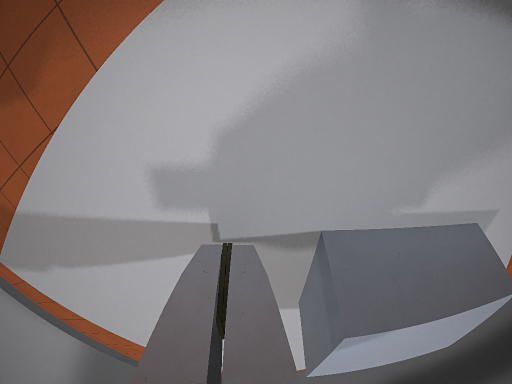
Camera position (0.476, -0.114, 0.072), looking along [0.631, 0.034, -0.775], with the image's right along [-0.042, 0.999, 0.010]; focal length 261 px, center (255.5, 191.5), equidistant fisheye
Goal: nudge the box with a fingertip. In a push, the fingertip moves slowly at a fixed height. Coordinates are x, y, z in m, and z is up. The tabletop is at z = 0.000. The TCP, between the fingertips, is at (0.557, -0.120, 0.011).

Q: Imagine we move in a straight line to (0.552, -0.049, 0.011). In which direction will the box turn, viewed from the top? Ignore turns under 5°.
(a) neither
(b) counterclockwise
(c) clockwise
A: c
